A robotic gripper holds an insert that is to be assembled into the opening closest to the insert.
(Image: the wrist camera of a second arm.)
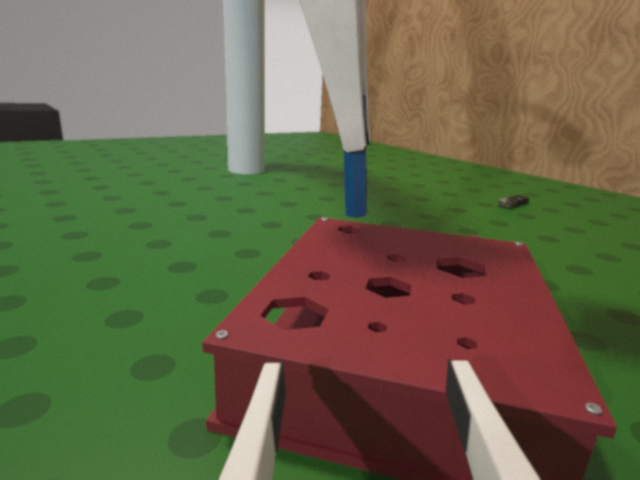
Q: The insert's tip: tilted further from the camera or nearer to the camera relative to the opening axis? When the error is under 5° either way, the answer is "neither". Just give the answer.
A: neither
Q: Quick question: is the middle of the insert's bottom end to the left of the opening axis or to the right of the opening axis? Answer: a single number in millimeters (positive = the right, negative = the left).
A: 3.8
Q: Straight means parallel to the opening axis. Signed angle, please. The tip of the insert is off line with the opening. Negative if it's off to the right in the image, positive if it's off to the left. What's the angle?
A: -6°
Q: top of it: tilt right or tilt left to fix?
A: right
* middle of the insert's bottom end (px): [356, 214]
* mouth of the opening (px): [349, 229]
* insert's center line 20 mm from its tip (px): [355, 185]
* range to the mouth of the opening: 30.2 cm
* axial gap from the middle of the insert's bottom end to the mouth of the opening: 10.7 mm
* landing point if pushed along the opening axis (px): [355, 230]
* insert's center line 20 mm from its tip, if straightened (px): [358, 185]
